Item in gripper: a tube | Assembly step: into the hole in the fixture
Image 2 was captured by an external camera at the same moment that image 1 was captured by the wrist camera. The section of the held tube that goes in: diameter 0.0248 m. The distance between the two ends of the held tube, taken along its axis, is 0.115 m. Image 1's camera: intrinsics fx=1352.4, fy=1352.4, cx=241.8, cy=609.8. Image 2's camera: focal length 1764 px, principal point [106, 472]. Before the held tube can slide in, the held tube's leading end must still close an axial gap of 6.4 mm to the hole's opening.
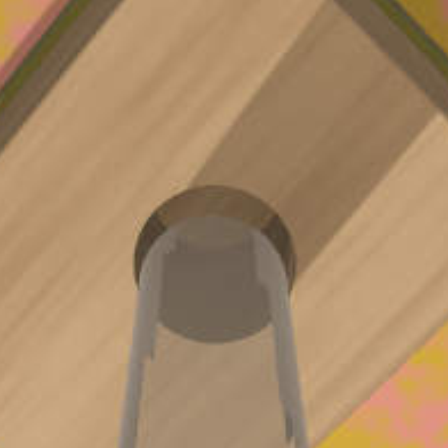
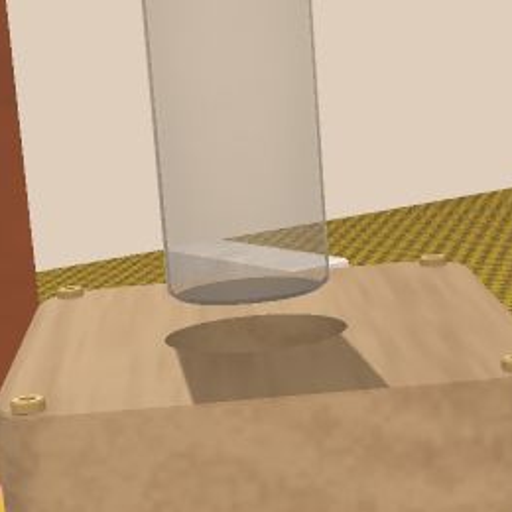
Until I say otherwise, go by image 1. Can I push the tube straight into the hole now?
Yes. It's lined up and straight, so slide it straight in.
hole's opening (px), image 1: [214, 267]
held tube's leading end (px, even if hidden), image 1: [213, 286]
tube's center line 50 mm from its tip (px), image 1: [213, 413]
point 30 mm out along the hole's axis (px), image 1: [214, 333]
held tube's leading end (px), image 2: [248, 290]
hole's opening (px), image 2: [255, 332]
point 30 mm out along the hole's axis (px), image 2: [240, 135]
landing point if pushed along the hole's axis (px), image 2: [251, 331]
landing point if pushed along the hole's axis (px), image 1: [213, 273]

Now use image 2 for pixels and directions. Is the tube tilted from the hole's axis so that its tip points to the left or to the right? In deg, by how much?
0°
